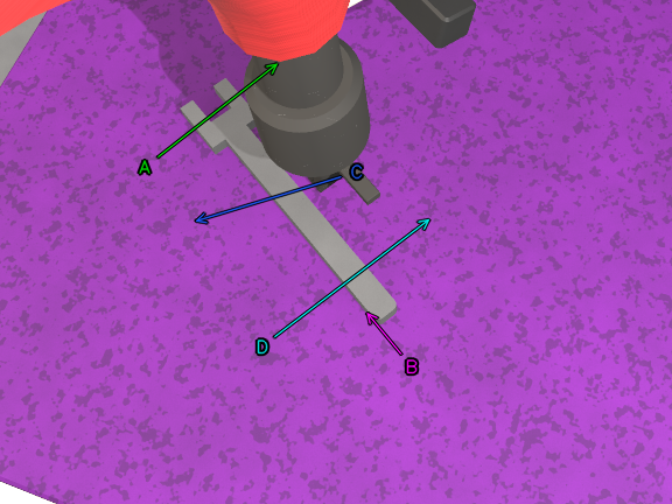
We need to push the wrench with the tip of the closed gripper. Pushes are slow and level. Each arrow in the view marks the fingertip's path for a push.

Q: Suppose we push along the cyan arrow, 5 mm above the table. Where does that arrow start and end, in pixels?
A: From (274, 336) to (428, 220)

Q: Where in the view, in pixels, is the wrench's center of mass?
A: (283, 190)

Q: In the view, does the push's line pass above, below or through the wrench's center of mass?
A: Below it

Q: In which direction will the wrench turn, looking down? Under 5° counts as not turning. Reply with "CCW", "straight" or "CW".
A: CCW
